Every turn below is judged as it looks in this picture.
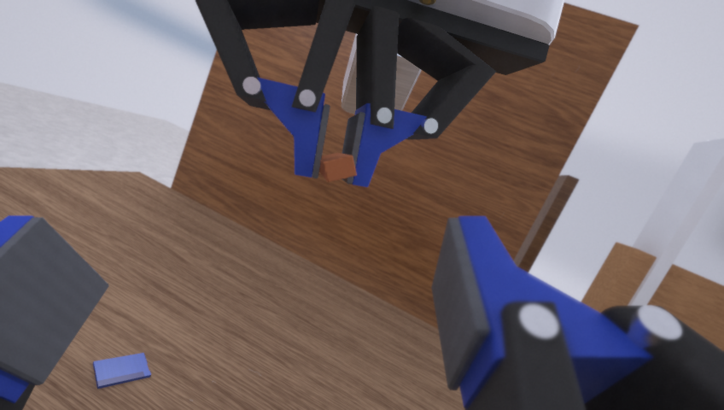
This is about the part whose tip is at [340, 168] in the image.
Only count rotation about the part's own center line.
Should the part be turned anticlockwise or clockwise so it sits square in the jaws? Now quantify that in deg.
clockwise, 23.2°
